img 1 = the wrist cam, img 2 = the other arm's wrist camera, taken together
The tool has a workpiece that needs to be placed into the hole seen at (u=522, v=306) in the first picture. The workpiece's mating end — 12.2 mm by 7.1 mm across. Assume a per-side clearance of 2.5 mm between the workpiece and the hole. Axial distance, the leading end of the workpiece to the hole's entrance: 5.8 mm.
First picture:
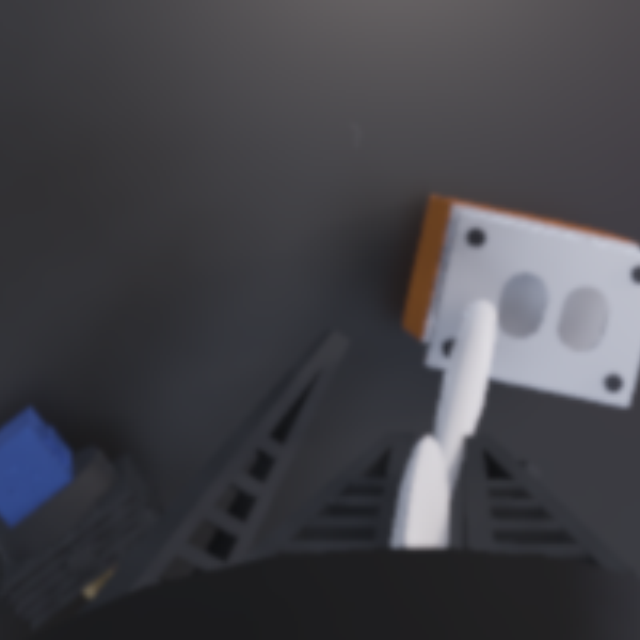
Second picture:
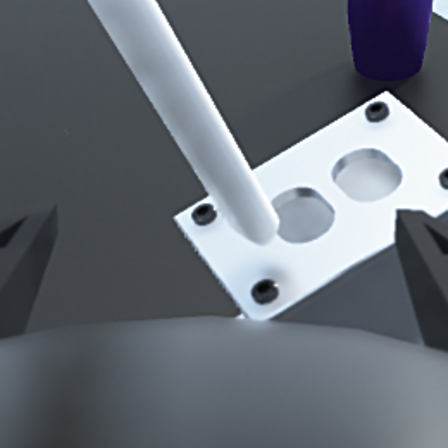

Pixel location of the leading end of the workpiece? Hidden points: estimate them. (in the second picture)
[259, 233]
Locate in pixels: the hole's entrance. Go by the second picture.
[299, 214]
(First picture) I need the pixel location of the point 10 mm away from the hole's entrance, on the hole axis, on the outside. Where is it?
[526, 311]
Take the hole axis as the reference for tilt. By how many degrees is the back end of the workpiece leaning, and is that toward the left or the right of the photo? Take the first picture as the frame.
7°, toward the left.
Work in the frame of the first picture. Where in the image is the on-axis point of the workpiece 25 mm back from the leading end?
[475, 344]
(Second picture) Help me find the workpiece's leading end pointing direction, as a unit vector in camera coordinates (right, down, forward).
[0.34, 0.54, 0.77]
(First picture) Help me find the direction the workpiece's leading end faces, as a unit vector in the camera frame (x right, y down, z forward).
[0.05, -0.39, 0.92]
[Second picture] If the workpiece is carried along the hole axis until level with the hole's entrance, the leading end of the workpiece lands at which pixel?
[269, 254]
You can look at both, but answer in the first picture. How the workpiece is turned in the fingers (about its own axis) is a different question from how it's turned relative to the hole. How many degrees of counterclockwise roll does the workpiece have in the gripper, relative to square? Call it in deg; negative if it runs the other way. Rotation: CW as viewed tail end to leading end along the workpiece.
0
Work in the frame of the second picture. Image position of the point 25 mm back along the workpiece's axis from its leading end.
[208, 147]
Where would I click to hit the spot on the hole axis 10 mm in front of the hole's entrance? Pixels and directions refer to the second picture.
[285, 177]
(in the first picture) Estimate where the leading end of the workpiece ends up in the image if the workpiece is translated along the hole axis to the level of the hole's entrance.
[479, 318]
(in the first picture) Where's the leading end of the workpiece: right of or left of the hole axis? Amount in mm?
10.7 mm left
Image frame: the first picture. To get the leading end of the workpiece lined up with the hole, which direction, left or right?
Right
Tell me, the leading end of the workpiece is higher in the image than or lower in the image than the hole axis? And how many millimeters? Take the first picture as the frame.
3.0 mm lower
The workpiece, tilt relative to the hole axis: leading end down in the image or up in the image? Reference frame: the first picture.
Up
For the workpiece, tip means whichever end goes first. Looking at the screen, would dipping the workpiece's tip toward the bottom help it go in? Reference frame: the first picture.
Yes
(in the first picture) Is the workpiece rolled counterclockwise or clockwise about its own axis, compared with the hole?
Counterclockwise
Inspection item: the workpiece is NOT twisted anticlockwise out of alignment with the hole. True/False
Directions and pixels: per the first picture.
False
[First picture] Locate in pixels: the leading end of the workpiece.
[481, 321]
